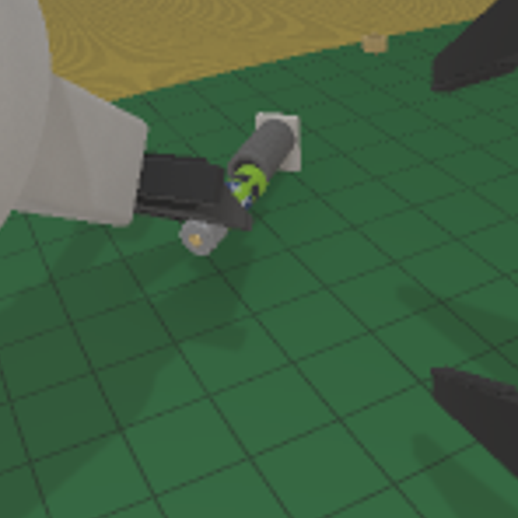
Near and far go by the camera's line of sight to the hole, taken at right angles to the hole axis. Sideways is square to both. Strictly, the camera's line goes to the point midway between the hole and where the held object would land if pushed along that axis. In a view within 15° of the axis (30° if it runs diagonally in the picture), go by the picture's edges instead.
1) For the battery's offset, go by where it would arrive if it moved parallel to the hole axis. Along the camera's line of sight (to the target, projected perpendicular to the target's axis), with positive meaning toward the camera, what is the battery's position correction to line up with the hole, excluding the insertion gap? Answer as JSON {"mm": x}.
{"mm": -6.0}

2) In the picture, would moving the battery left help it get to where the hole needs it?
Yes

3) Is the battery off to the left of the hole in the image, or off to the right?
It's off to the right.

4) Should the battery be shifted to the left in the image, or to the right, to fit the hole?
It should be shifted to the left.

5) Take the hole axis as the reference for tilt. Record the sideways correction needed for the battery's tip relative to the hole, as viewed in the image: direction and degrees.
Left, 3°

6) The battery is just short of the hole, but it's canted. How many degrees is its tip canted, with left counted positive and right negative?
-3°
